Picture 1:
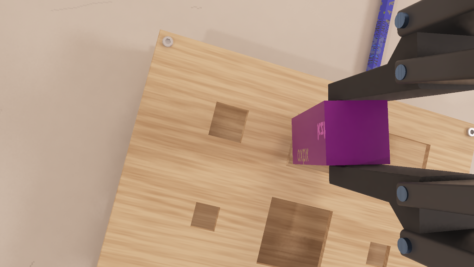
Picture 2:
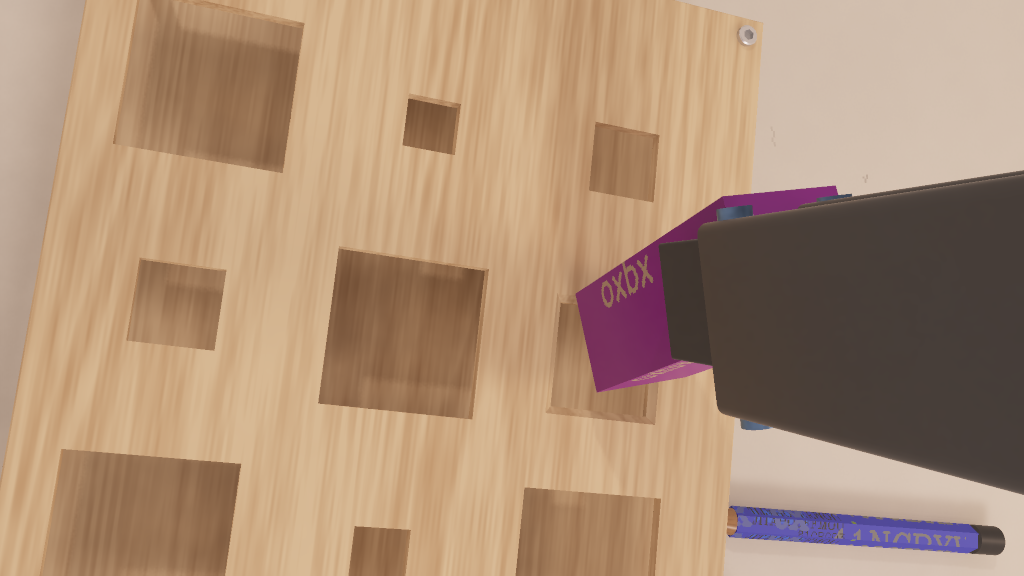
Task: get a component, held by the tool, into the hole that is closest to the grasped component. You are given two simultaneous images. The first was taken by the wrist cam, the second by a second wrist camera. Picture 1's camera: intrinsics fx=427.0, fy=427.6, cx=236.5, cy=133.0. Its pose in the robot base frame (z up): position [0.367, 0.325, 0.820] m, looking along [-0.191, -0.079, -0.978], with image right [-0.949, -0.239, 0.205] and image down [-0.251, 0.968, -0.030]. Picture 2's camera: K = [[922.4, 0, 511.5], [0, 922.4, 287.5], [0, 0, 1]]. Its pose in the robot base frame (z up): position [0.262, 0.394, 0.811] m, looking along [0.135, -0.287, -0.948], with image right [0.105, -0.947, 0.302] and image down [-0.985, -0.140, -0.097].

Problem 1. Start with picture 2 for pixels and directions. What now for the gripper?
Tilt the component's back end 9° down in the image, pivoting on its tip. Turn it 15° clockwise, as seen from its back end. Move the component 5.3 mm down in the image and 2.5 mm toward the camera. Then push it straight in.
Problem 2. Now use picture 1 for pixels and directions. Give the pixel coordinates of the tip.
(314, 140)
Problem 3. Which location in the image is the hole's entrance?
(316, 146)
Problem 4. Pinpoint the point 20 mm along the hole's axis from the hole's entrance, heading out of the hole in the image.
(331, 145)
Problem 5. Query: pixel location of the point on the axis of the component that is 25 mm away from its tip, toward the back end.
(326, 138)
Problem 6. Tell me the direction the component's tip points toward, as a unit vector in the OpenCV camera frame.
[-0.05, 0.06, 1.00]
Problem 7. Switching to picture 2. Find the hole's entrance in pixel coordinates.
(606, 359)
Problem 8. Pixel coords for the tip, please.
(630, 335)
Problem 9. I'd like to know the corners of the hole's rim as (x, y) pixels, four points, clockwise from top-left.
(563, 301), (657, 315), (649, 416), (552, 406)
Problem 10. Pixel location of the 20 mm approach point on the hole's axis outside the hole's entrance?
(641, 357)
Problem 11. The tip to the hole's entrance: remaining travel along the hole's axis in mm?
10.2 mm
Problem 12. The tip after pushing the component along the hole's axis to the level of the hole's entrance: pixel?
(613, 337)
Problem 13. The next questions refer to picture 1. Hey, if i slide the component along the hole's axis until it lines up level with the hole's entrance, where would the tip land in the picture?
(307, 141)
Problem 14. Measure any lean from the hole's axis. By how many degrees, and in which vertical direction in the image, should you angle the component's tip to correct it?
2° up
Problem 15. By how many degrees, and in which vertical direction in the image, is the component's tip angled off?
2° down
